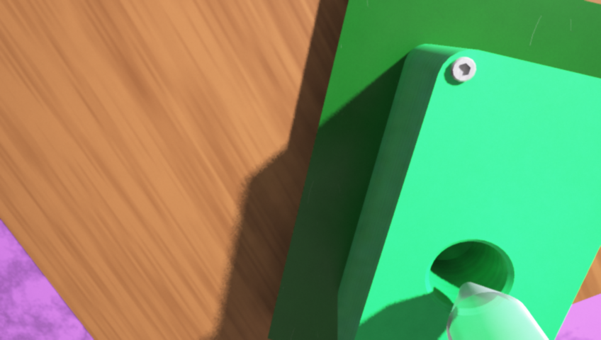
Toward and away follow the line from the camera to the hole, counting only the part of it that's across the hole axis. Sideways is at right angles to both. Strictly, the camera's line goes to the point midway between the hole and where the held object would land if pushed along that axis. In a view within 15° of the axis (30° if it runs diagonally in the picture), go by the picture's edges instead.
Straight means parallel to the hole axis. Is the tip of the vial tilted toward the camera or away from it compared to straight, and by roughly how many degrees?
Away from the camera, 3°
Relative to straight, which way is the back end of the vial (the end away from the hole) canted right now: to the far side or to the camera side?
Camera side
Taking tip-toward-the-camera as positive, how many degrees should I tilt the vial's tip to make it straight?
3 degrees
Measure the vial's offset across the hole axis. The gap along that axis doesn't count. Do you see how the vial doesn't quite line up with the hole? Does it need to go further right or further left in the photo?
It needs to go further right.
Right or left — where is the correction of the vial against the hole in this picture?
Right
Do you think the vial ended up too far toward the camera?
No
